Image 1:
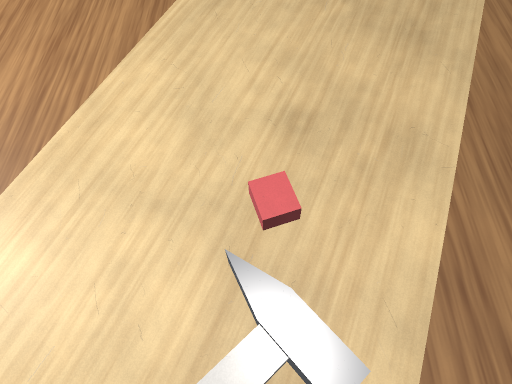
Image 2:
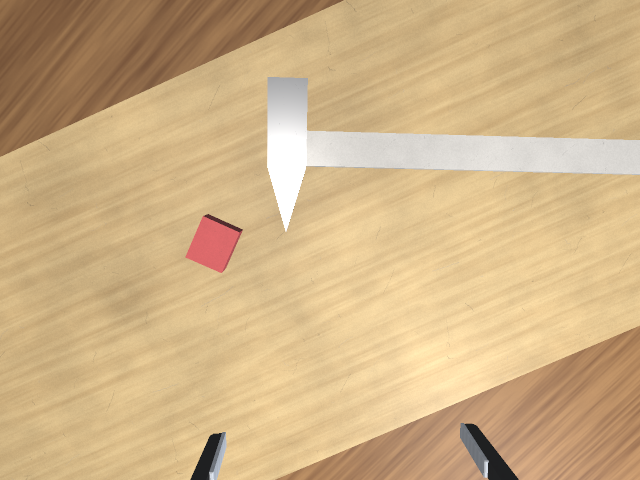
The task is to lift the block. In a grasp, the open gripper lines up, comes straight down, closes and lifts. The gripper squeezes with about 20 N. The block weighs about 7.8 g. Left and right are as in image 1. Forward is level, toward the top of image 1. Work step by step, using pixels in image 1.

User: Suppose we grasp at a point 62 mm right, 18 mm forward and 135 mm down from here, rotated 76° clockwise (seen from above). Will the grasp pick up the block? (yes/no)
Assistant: Open fingertips: (205, 175) and (307, 228)
Their height above the table: 7 mm
Way in: clear.
The fingers overlap it by 7 mm from their tips.
They only catch its edge, so the first finger pushes it aside.
Answer: no
